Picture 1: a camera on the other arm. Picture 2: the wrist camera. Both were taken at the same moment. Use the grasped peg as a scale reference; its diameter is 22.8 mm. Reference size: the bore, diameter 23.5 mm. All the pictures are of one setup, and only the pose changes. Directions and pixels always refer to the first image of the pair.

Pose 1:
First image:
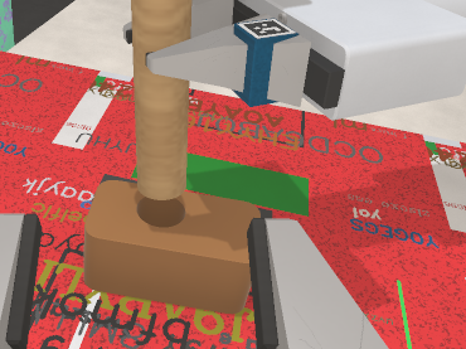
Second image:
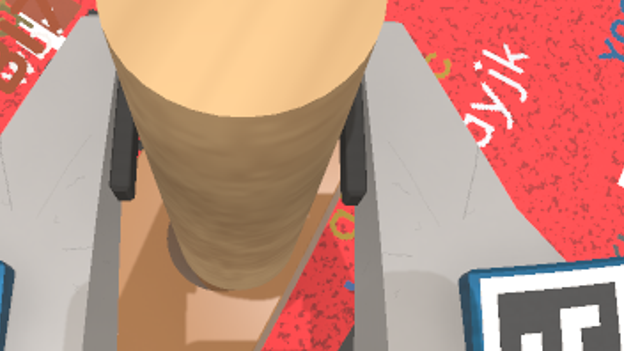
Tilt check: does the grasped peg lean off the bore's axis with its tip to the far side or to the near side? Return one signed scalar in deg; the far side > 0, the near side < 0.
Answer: -3

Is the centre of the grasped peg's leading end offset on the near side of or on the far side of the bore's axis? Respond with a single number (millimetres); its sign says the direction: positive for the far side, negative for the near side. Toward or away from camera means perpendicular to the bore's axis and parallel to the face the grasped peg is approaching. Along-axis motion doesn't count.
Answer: +4.2

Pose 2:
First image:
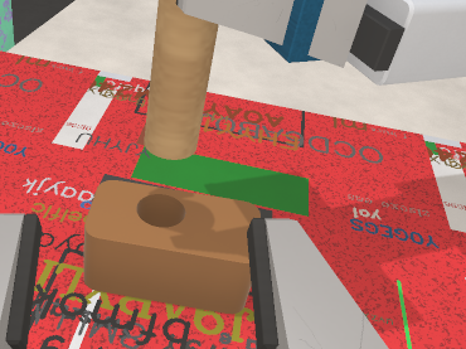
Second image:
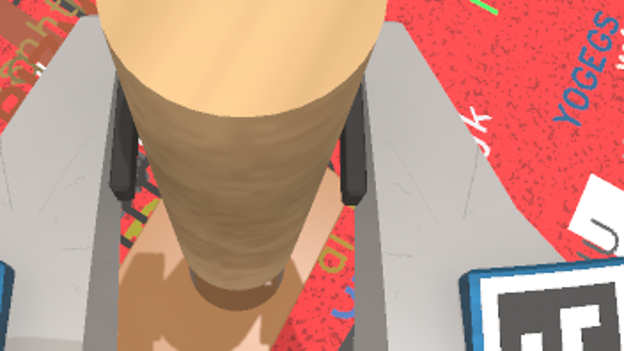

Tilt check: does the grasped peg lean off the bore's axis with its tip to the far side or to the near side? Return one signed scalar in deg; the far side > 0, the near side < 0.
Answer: 0

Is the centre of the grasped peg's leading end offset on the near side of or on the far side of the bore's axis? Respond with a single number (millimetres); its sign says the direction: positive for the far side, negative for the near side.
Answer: 0.0

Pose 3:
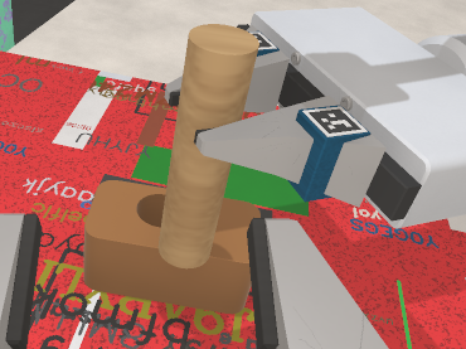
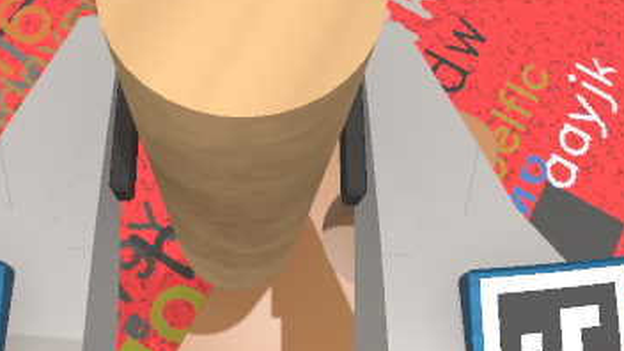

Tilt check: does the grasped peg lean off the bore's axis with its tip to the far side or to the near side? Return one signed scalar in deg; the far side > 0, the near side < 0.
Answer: 0

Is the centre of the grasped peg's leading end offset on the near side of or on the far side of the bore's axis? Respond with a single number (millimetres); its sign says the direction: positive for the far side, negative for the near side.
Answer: -25.4
